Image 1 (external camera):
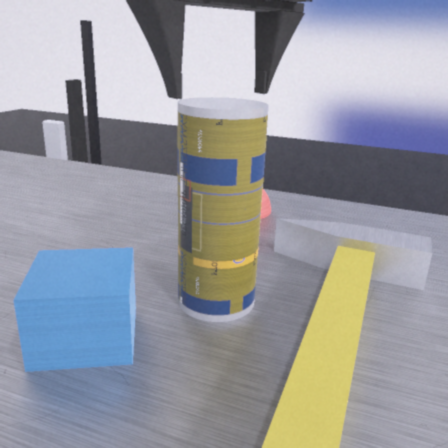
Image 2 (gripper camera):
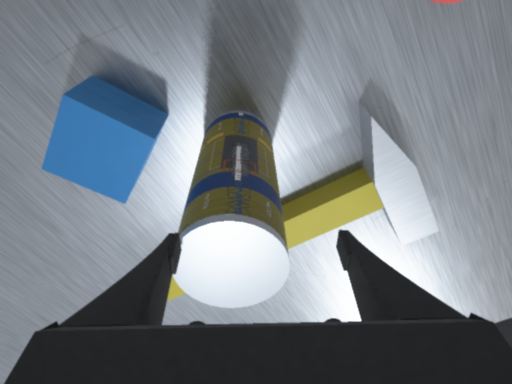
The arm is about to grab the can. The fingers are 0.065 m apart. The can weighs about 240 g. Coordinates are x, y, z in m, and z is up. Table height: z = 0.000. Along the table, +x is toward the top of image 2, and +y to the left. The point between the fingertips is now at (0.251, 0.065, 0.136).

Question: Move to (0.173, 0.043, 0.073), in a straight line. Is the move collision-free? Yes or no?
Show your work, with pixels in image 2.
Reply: Path of the gripper's tip: (259, 239) to (288, 266)
Height above the table: 0.136 m to 0.073 m
After 0.003 m, a finger hits the can at (179, 241).
Answer: No

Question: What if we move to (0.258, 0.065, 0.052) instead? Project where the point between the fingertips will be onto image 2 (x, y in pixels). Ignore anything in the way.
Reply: (255, 140)

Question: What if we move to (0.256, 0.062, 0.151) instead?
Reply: (270, 255)

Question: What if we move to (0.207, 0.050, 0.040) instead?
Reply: (276, 200)

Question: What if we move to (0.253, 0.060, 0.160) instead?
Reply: (275, 280)
